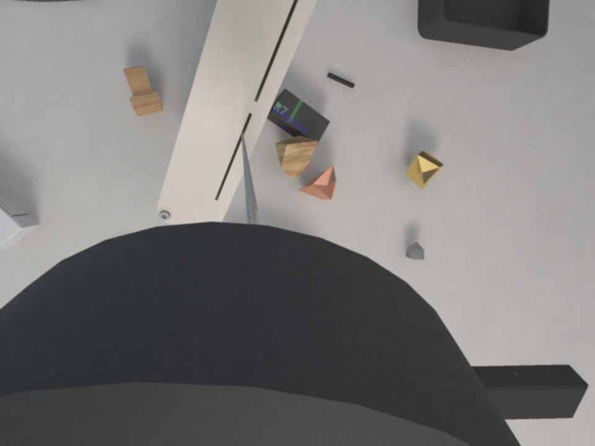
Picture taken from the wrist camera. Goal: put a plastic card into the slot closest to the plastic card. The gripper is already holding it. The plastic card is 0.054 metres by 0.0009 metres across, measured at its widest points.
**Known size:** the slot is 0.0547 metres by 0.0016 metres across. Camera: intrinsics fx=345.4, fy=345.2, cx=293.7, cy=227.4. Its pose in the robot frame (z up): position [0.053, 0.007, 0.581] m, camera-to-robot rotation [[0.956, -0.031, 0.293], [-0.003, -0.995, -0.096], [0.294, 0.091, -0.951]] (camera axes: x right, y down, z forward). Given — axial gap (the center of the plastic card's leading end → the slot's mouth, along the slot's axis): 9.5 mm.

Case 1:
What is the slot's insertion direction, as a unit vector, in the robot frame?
[0.18, 0.51, -0.84]

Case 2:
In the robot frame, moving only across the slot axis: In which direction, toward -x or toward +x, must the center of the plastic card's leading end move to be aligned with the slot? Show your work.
Move to the right ≈ -8.5 mm, along [0.98, -0.14, 0.13]
Move away from the viewer ≈ -7.6 mm, along [-0.05, -0.85, -0.53]
x: -8.5 × 0.98 + -7.6 × -0.05 = -8.0 mm
Answer: -x

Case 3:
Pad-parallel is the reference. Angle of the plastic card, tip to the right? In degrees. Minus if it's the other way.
-9

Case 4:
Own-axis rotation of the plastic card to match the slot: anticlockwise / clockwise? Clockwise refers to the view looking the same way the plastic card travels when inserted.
clockwise

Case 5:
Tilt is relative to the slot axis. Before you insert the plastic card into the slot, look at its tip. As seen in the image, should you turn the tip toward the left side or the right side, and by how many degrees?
The right side, 5 degrees

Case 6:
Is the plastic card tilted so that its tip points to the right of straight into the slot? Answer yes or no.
no

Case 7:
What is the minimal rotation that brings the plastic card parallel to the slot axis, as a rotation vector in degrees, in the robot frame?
[7, -5, -1]

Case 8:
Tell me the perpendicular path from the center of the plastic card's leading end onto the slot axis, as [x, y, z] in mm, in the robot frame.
[-7.9, 7.6, 2.9]

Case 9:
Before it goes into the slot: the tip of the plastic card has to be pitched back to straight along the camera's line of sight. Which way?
Toward the lens

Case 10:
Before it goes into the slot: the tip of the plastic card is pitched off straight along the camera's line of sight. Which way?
Away from the lens

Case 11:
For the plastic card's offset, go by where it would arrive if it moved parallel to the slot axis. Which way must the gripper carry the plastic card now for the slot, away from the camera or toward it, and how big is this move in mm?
Toward the camera, 7.6 mm.

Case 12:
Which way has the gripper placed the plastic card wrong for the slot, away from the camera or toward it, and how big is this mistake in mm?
Away from the camera, 7.6 mm.
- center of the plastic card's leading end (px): (245, 183)
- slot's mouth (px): (232, 160)
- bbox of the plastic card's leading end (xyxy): [241, 134, 249, 225]
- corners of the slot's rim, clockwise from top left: (248, 114), (251, 115), (217, 199), (215, 198)
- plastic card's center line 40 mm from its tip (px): (250, 218)
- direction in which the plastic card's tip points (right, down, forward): [-0.18, -0.49, 0.85]
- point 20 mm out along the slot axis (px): (229, 177)
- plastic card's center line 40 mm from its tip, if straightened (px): (241, 228)
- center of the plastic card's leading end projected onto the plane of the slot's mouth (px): (246, 174)
